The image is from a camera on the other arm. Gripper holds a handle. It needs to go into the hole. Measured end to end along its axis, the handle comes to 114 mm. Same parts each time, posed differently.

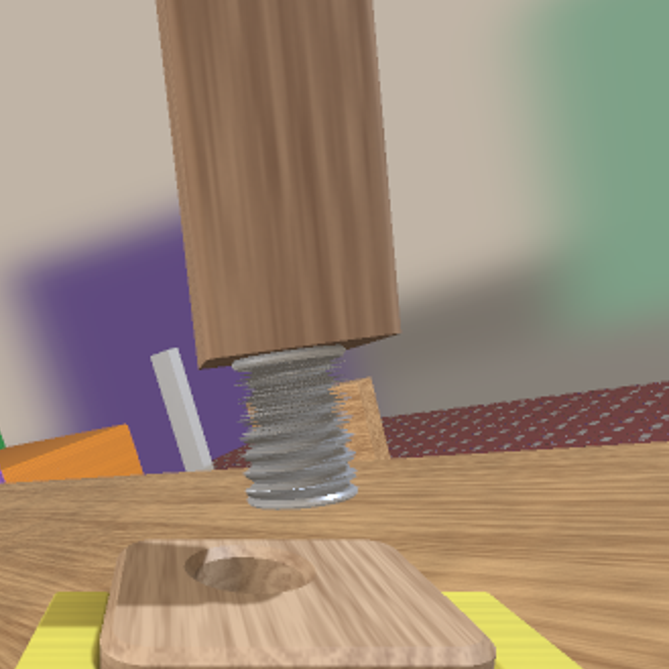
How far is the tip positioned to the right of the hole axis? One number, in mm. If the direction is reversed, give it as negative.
+7.3
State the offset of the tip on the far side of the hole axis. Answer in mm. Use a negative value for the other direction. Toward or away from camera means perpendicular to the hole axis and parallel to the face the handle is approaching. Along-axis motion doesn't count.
-6.2
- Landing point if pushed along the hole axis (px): (296, 585)

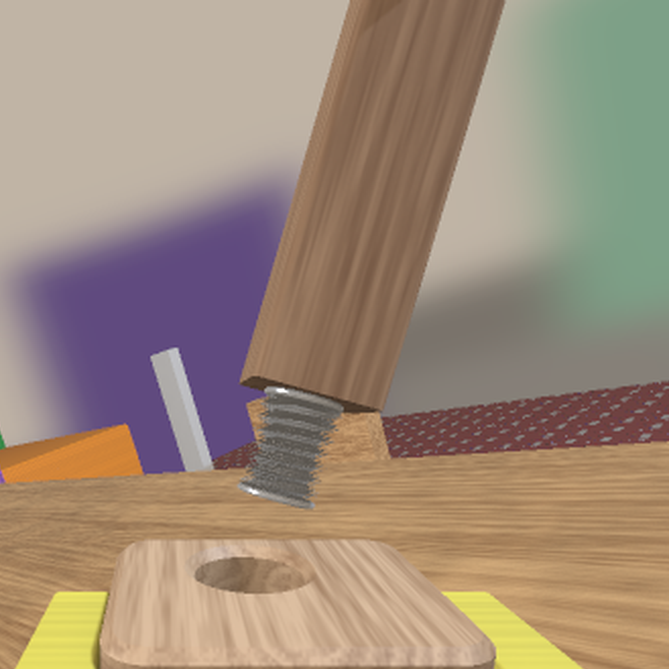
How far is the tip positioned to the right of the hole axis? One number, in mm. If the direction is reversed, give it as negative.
+3.9
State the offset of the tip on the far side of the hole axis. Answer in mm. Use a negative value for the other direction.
+24.4
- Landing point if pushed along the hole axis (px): (273, 522)

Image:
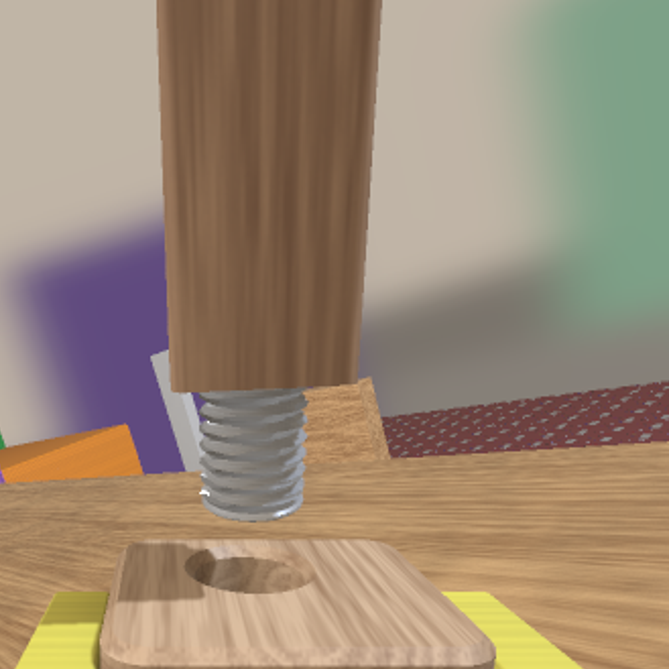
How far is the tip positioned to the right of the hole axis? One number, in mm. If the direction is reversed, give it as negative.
0.0
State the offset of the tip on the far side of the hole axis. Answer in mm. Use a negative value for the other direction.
-0.1
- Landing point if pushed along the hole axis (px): (249, 567)
